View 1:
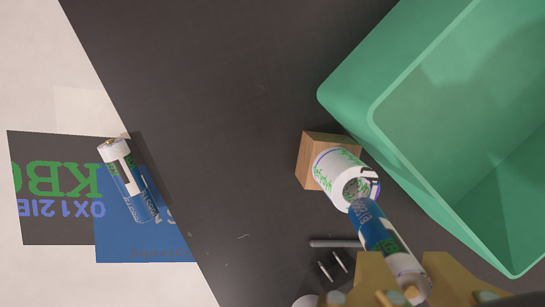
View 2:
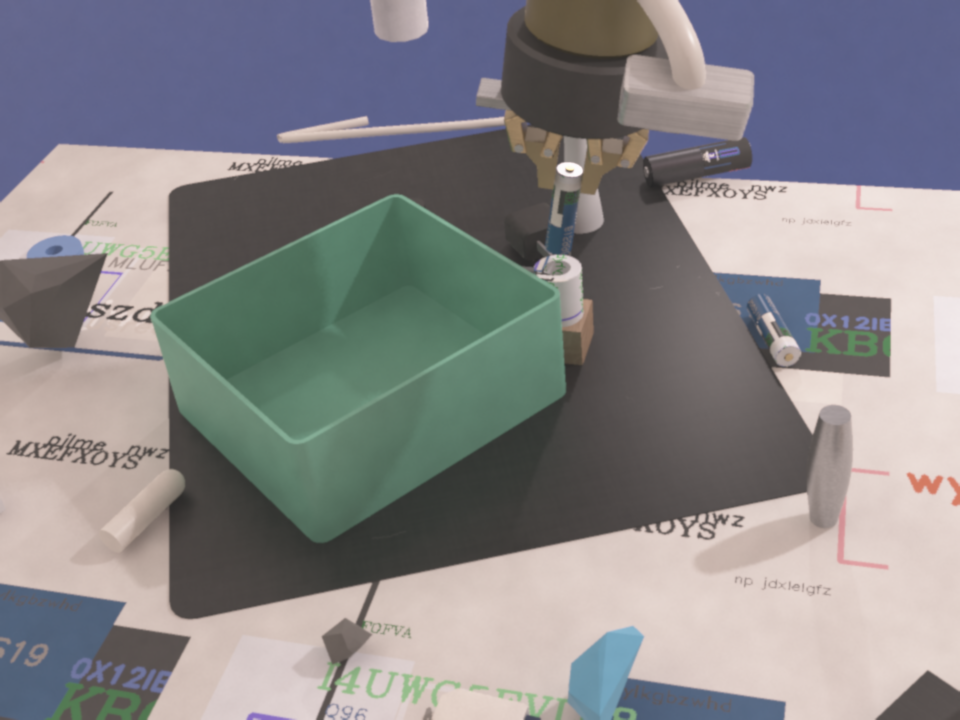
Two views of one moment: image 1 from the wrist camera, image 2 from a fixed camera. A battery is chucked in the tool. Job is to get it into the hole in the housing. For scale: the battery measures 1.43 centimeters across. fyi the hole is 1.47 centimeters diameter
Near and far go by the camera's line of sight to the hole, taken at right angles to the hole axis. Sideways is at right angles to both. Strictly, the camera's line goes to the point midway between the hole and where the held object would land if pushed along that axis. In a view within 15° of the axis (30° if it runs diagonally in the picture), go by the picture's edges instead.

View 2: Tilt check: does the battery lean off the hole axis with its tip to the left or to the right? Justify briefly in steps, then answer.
Tip at x=558, y=248
50 mm back along its center line: x=569, y=169
If it were straight, that would be at x=553, y=168
The difference has a component of 16.4 px to the right
At about 1.93 px/mm, that's 16.4 / 1.93 = 8.5 mm
Its back end leans asin(8.5 / 50) = 10° that way, so its tip points to the left
=> Left

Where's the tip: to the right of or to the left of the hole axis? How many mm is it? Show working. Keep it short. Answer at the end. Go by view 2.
Tip at x=558, y=248, hole at x=557, y=267
Gap along the axis ≈ 8.9 mm
Pushed straight in, it lands at x=558, y=261
Its miss has a component of 1.8 px to the right
Scale that way ≈ 1.83 px/mm
Offset = 1.8 / 1.83 = 1.0 mm
=> Right, 1.0 mm

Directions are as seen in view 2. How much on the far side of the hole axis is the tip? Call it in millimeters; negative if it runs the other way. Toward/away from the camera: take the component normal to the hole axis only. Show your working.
View 2: tip at x=558, y=248, hole at x=557, y=267
View 1: tip at x=362, y=210, hole at x=356, y=190
Let g be the gap along the axis, d the offset away from view 2's camera, and s the offset to the right in view 2
s ≈ 1.0 mm
In view 2 it looks 10.7 mm out along the axis: 0.82 g + 0.57 d = 10.7
In view 1 it looks 4.4 mm across the axis (down is positive): 0.62 d + 0.78 s = 4.4
Solving: g = 9.0 mm, d = 5.8 mm
=> 5.8

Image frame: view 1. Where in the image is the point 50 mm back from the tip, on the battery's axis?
x=409, y=290

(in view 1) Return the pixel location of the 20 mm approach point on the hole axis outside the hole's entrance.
x=376, y=210

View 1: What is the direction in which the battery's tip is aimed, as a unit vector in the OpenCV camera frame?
[-0.01, -0.32, 0.95]

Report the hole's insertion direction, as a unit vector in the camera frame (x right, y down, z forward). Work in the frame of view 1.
[-0.18, -0.32, 0.93]

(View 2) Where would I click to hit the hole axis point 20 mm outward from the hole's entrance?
x=555, y=237

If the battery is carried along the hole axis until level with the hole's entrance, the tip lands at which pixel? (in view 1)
x=354, y=201
